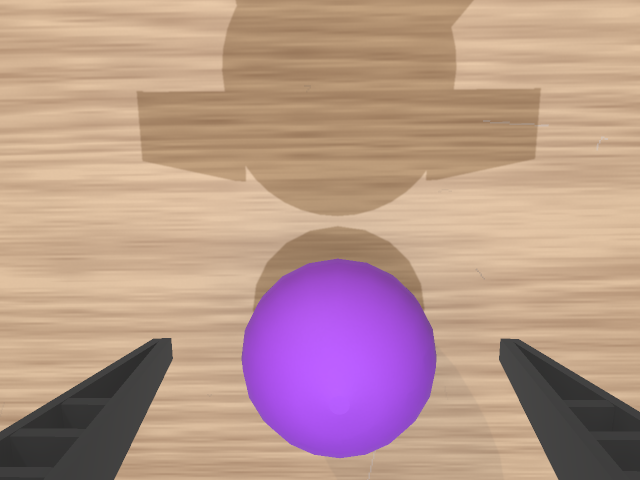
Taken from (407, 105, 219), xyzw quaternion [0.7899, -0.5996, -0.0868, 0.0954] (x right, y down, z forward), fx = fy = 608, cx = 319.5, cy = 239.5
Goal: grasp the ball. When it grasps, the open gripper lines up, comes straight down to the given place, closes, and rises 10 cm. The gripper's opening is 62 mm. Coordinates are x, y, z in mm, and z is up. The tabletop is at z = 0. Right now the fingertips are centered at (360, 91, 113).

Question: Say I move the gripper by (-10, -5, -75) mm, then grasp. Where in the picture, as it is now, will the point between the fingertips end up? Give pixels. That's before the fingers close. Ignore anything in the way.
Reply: (339, 279)

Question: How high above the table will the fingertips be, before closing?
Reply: 38 mm

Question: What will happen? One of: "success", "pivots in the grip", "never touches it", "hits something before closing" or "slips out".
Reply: slips out

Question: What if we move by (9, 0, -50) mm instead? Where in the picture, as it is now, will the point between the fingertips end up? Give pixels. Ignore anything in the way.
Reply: (344, 236)

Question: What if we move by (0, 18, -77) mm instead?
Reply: (280, 228)
